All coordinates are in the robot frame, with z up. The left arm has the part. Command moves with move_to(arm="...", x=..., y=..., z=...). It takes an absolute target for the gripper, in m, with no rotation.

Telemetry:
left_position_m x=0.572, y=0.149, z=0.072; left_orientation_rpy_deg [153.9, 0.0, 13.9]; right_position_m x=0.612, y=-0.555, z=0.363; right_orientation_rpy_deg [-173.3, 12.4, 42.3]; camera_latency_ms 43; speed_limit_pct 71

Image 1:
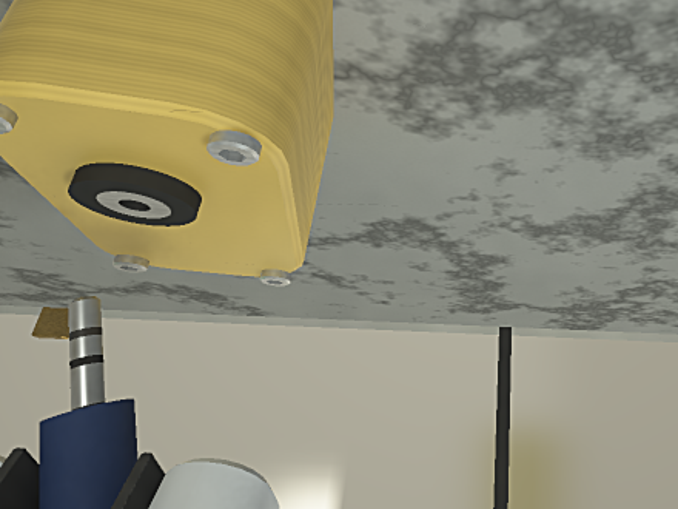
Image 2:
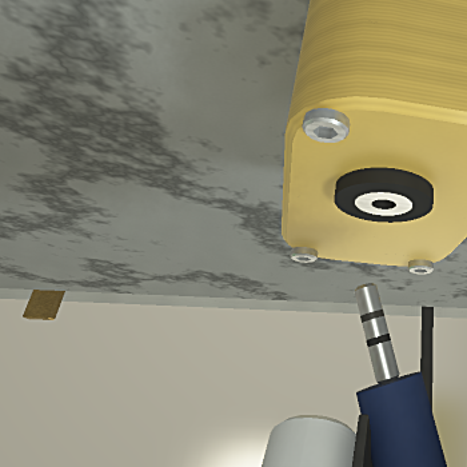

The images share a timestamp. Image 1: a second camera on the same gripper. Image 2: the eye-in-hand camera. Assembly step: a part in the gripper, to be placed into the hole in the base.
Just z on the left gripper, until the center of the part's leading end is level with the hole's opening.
move_to(arm="left", x=0.572, y=0.149, z=0.059)
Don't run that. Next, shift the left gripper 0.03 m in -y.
move_to(arm="left", x=0.572, y=0.119, z=0.072)
